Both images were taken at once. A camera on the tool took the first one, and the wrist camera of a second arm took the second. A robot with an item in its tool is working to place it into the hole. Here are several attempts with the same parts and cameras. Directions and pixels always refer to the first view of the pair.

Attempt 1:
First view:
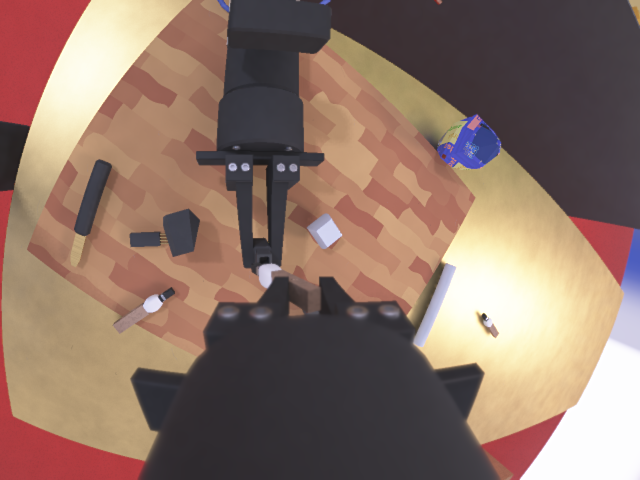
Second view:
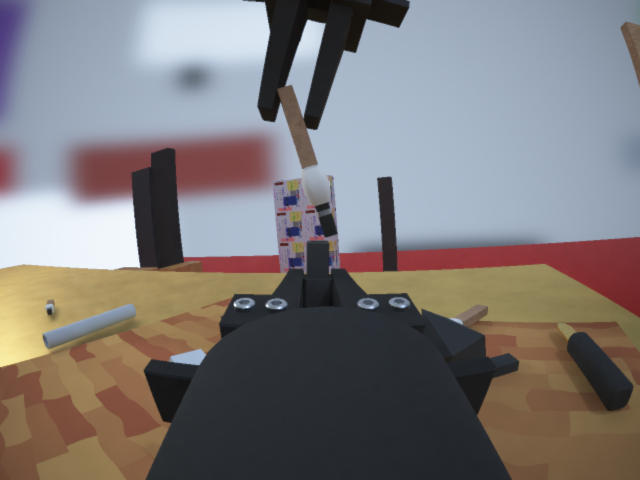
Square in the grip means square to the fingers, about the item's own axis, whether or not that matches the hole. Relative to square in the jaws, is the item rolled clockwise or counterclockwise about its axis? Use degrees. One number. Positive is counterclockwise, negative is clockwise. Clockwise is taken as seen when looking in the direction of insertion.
+1

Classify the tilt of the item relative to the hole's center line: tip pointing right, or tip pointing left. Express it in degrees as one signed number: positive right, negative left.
-18

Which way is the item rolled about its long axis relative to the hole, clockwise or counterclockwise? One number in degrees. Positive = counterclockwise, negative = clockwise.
+1

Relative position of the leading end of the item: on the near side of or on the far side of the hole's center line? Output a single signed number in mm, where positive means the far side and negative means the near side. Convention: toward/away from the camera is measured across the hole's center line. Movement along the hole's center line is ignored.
+1.1

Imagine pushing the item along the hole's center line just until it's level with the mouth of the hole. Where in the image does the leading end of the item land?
[255, 266]

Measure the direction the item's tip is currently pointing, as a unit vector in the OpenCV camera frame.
[-0.53, -0.12, 0.84]

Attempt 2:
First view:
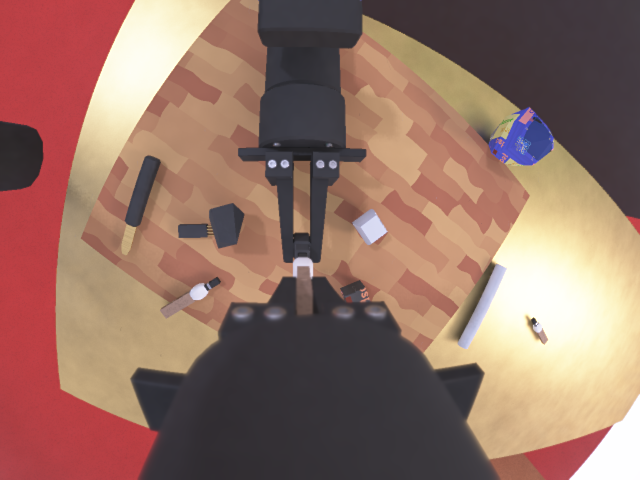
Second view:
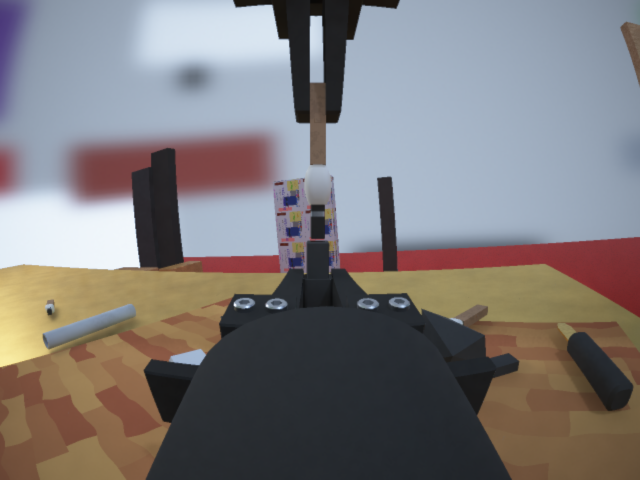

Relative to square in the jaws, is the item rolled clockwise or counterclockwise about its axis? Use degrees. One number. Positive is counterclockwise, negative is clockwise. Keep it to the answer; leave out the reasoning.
0

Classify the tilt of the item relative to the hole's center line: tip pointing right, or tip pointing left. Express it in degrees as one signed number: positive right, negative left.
0

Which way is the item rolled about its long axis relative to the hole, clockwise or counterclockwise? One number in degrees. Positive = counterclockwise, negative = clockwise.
0

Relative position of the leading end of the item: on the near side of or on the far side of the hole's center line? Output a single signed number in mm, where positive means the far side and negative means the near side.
0.0

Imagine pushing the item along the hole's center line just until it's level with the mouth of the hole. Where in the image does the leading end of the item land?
[302, 257]

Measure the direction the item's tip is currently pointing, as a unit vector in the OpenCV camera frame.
[-0.04, -0.23, 0.97]
